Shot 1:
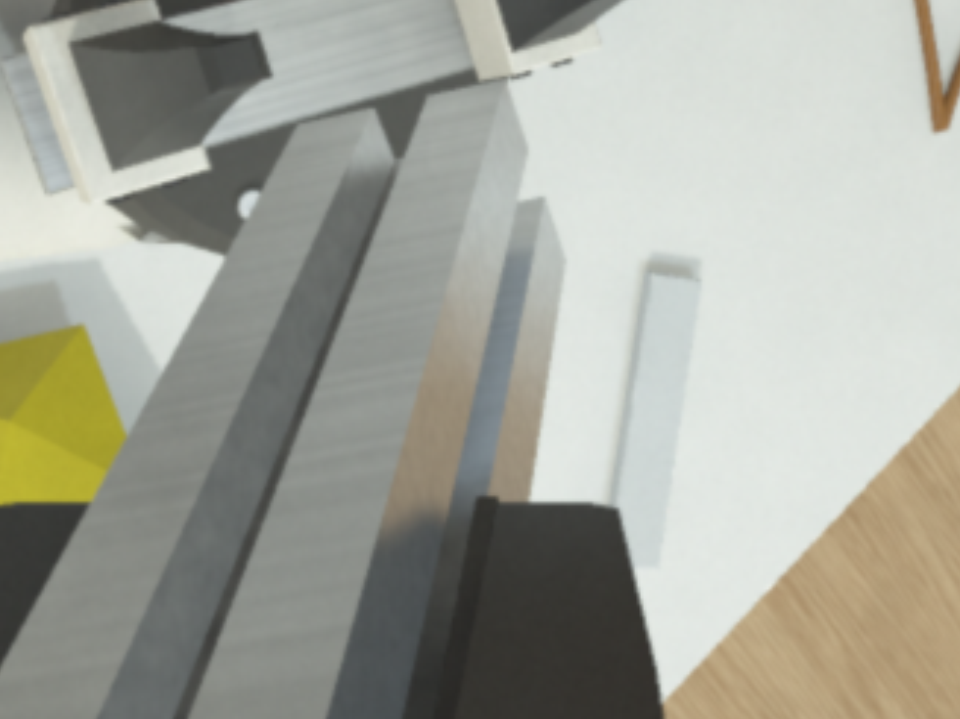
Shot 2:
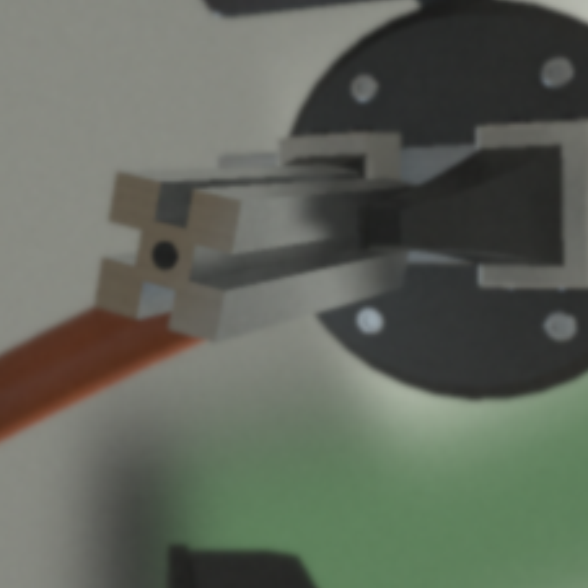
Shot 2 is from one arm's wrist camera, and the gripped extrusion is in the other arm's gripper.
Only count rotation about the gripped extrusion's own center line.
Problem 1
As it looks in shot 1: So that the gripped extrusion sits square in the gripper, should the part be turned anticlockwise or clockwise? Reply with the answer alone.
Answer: clockwise
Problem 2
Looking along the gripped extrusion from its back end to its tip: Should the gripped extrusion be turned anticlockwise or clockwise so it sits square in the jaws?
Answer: clockwise
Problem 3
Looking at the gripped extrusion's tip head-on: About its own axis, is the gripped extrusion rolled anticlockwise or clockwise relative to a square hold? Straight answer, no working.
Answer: clockwise
